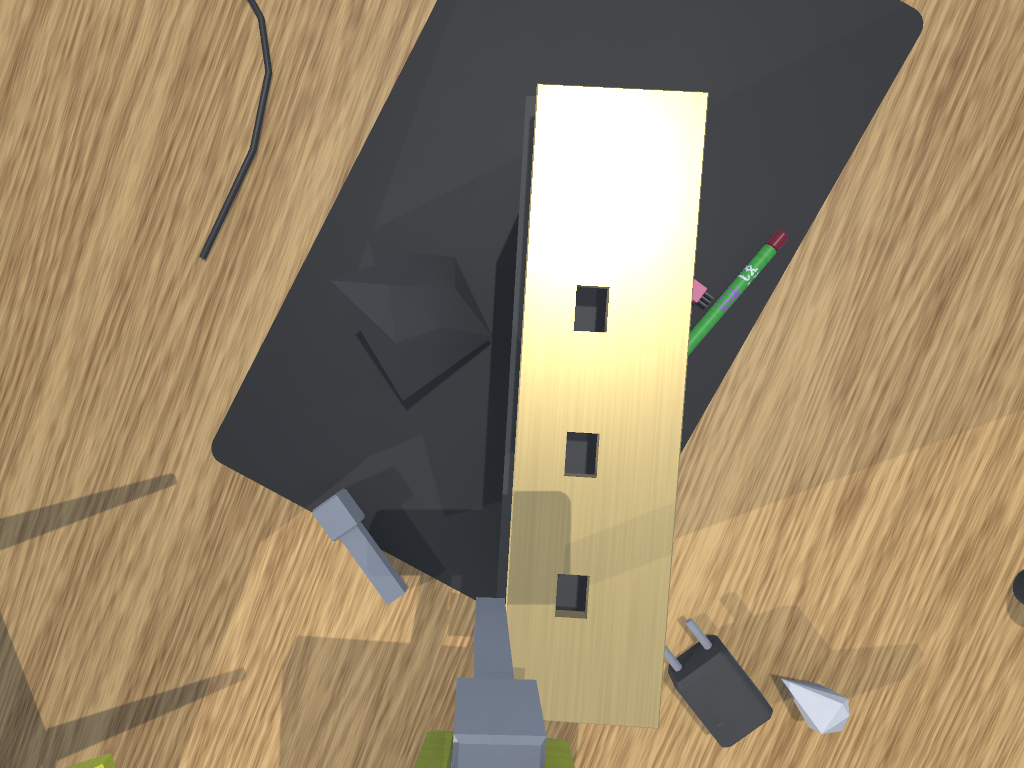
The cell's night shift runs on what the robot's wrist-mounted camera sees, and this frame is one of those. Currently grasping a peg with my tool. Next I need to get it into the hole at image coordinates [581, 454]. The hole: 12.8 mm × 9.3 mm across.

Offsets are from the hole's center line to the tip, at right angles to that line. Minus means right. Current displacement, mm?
29.6 mm
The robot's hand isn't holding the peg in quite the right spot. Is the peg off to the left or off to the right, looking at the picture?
It's off to the left.
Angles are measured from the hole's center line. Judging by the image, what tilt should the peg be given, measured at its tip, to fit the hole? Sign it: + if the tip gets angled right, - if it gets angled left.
4°
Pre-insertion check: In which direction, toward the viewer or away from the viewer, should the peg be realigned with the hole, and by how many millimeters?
Toward the viewer, 40.1 mm
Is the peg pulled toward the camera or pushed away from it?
pushed
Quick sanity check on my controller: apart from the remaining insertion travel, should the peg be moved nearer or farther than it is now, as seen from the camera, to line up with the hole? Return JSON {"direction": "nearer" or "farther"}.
{"direction": "nearer"}
